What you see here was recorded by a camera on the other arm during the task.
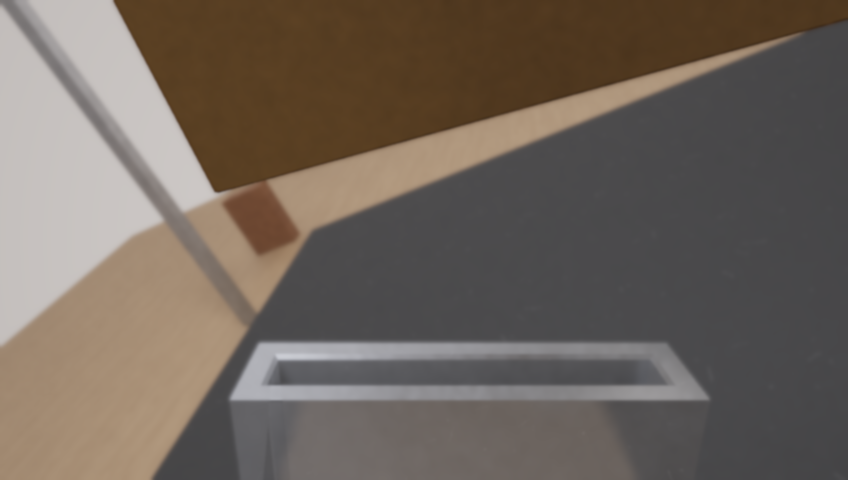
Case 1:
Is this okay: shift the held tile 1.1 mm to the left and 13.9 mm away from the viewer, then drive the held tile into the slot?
No. Swing the held tile's tail end 18° to the right and 8° away from the viewer, pivoting on its leading end. Roll it 10° anticlockwise, as seen from its tail end. Then make that move, and slide it straight in.
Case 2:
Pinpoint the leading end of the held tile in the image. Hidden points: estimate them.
(488, 109)
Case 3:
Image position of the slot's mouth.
(466, 369)
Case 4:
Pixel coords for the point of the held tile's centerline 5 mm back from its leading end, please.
(467, 36)
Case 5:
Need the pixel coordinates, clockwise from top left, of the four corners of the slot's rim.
(277, 356), (651, 356), (669, 383), (265, 383)
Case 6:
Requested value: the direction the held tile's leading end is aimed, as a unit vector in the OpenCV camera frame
[0.31, 0.85, 0.43]
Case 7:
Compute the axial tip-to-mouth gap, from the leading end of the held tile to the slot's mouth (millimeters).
29.6
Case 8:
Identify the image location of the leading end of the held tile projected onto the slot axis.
(474, 89)
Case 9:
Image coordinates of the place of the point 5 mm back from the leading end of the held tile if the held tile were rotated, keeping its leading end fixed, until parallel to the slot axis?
(491, 32)
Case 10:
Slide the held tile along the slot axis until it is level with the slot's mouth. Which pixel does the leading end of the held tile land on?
(475, 459)
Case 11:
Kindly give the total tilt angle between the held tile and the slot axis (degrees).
19
